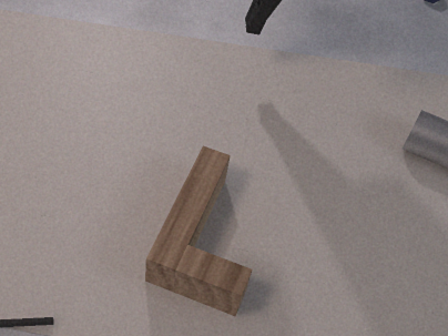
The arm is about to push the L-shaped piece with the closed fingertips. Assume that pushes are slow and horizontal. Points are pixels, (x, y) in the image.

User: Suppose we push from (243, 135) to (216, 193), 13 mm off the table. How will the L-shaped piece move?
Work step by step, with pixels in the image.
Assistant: In the image, it goes mostly down.
The center of mass is at (195, 236).
The push's line passes through the center of mass.
Pushing down, through the center of mass, slides it with almost no turn.
Answer: It slides along with almost no turn.
